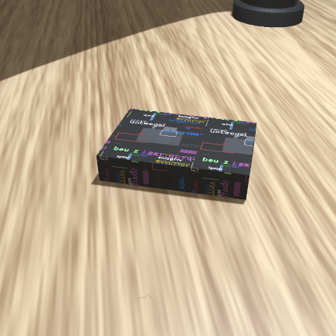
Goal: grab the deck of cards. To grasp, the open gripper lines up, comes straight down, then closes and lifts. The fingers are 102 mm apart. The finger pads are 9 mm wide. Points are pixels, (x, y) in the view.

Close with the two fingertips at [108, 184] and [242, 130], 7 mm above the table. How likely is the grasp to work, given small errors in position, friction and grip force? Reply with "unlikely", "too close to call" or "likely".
too close to call
